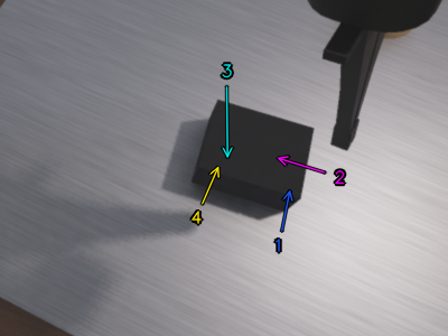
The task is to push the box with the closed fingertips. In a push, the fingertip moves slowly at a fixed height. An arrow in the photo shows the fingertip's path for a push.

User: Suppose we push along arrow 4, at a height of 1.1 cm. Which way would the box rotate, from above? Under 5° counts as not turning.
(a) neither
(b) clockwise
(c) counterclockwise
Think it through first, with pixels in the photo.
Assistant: The push goes from (202, 203) to (218, 167).
In the photo, it goes mostly up.
The center of mass is at (251, 155). Projected to the push's height, it's at (248, 159).
The push's line passes left of the center of mass.
Pushing up, left of the center of mass, turns it clockwise.
Answer: b
